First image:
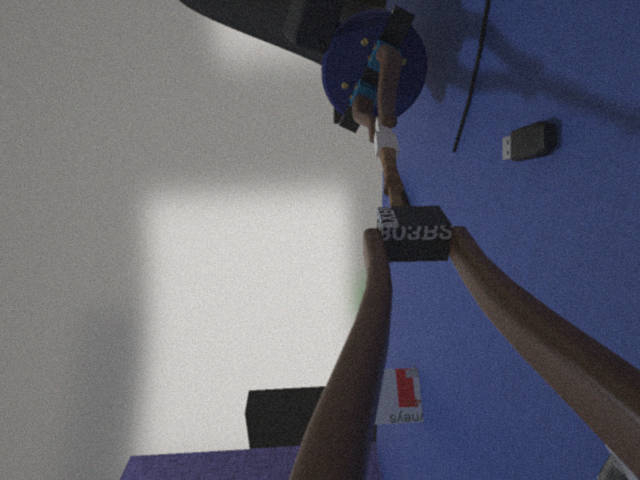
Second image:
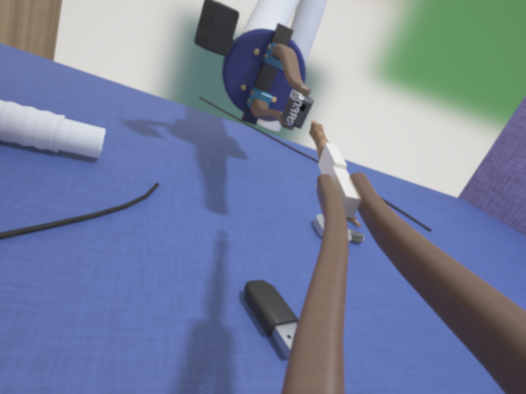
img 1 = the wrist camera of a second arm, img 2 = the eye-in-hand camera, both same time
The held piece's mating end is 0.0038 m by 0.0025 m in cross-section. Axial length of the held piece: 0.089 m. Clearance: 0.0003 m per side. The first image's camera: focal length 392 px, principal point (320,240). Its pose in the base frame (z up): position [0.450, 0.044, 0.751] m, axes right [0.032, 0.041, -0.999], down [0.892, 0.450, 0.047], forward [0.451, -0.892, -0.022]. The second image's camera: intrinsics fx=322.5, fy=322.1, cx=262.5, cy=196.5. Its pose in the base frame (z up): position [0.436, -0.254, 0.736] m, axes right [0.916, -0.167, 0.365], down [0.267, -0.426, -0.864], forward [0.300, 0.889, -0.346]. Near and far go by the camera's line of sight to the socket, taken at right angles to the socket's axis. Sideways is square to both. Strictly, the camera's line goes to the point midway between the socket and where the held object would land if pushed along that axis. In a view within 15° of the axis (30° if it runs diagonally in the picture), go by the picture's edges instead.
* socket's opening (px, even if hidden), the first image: (395,221)
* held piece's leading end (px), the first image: (396,204)
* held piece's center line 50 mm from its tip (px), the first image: (386,149)
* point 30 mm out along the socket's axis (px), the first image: (383,188)
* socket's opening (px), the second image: (302,107)
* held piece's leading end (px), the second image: (313,123)
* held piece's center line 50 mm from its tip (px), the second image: (328,158)
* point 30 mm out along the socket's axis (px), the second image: (317,121)
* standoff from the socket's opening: 19.9 mm
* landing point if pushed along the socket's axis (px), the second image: (303,114)
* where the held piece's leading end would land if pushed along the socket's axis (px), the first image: (405,227)
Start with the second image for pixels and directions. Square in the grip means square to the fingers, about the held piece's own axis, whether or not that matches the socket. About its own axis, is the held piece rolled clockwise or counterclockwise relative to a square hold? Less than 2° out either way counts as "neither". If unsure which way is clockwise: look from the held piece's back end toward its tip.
clockwise
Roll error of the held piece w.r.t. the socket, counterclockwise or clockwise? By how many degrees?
counterclockwise, 9°
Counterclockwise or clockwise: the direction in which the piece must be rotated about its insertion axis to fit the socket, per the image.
clockwise
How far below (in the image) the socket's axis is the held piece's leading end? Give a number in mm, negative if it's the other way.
3.9
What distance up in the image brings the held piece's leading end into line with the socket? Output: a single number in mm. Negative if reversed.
3.9
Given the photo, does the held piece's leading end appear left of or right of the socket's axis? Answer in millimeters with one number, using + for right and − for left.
0.9
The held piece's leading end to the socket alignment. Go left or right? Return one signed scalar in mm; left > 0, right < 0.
0.9
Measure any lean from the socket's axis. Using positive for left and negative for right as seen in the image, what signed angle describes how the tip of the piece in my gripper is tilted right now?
-9°
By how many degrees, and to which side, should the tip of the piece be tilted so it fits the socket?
9° to the left
